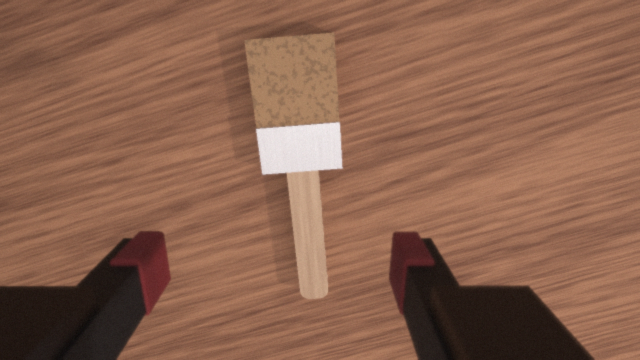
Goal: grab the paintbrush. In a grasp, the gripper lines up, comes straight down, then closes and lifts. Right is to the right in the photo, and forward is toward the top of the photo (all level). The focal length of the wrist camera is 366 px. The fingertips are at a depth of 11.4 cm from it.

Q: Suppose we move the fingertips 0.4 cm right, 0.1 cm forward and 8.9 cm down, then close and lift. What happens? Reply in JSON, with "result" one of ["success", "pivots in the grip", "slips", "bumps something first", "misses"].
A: {"result": "misses"}

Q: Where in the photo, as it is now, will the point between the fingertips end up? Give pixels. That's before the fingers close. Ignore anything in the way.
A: [302, 166]

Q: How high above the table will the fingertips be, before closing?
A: 2.0 cm
